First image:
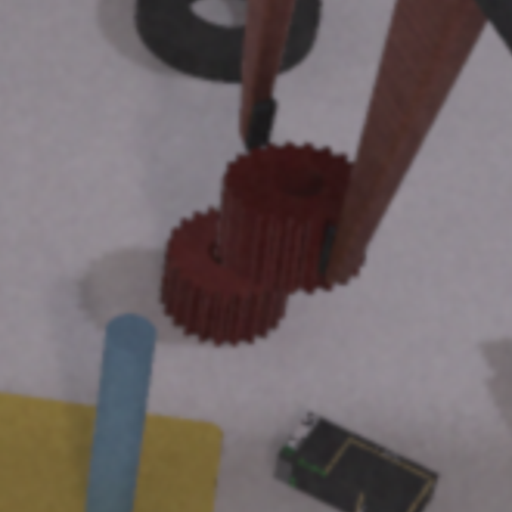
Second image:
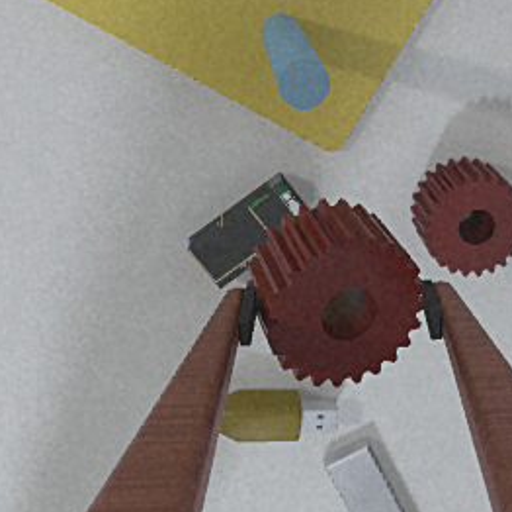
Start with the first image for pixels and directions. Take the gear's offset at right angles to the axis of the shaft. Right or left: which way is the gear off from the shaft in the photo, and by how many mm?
Right, 30.6 mm

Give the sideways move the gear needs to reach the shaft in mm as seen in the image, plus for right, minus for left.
-30.6 mm

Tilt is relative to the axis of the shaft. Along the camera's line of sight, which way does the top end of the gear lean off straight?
Away from the camera

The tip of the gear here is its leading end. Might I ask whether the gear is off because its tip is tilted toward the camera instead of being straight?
Yes

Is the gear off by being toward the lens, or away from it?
Away from the lens, 21.9 mm.

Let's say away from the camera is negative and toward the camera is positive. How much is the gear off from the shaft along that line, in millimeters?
-21.9 mm

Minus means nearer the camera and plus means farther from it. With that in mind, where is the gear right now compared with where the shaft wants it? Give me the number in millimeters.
+21.9 mm

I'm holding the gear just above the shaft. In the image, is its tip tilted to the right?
Yes

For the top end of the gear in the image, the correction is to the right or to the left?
right
